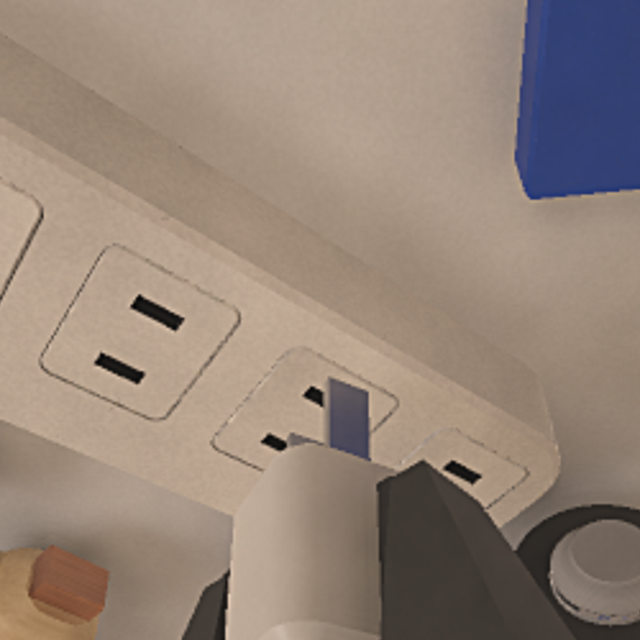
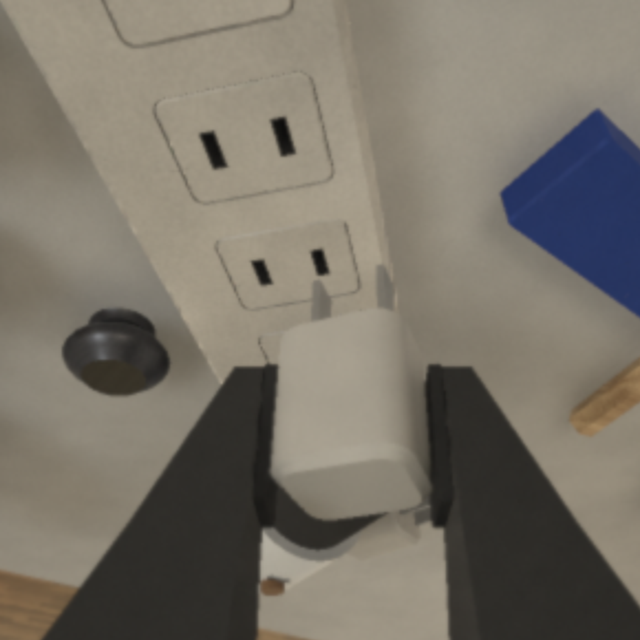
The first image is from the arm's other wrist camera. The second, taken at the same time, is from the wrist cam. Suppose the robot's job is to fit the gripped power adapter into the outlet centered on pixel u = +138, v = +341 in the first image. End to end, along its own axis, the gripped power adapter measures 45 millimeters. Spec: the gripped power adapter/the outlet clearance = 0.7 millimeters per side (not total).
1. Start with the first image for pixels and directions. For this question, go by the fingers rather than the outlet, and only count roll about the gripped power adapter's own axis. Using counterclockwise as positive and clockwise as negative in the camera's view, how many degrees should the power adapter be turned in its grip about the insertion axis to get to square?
-19°

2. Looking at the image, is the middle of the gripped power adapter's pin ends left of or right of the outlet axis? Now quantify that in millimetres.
right, 28.4 mm

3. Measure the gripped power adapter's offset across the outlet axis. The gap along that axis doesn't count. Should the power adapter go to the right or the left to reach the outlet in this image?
The left

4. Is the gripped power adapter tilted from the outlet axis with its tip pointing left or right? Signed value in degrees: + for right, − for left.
2

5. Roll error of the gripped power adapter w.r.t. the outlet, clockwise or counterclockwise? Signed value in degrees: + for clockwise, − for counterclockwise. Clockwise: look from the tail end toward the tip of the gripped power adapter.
-9

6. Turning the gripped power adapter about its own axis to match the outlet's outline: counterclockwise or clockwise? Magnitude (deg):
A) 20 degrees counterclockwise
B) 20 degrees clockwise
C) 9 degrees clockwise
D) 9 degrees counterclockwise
C

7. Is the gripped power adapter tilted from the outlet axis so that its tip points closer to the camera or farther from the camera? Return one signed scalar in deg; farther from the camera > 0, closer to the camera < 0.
-3

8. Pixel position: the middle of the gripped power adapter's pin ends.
(326, 413)

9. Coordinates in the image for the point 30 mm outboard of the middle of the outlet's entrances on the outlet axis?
(116, 488)

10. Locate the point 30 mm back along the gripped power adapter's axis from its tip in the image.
(325, 584)

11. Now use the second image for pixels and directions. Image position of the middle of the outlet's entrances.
(248, 144)

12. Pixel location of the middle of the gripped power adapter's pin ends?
(353, 281)

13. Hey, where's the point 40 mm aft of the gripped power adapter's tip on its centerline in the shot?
(353, 464)

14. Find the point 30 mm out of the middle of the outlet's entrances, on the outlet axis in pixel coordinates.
(242, 263)

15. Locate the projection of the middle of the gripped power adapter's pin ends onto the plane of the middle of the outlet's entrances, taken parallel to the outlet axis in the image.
(349, 236)

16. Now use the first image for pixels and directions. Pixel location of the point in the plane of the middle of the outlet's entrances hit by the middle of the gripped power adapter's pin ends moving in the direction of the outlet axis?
(323, 356)
